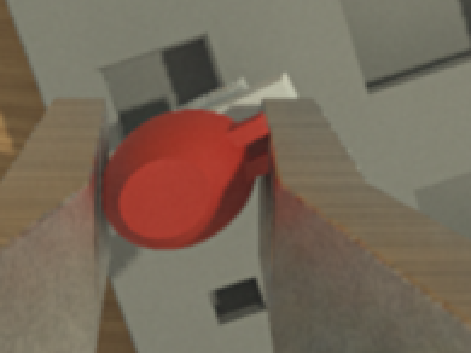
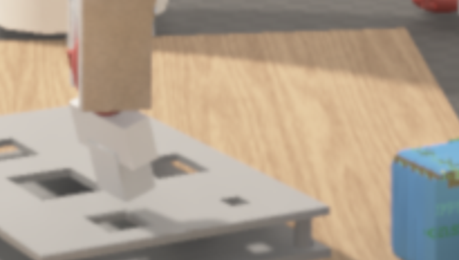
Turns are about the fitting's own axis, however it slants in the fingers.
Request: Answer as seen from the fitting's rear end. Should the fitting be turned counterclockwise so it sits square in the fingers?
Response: No
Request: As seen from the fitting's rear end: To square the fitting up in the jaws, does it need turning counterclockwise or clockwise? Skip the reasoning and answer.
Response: Clockwise
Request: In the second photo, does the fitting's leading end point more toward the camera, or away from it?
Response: Away
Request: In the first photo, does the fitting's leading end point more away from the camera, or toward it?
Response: Away
